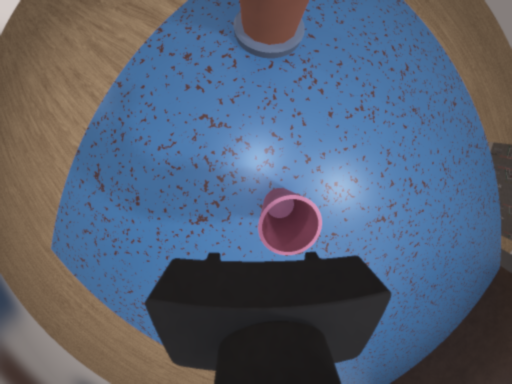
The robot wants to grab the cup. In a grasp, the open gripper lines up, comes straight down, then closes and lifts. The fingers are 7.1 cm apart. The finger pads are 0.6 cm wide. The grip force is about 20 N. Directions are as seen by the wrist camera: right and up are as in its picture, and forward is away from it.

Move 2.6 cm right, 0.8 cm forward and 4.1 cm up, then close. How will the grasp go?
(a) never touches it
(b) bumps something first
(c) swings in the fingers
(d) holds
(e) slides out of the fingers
a
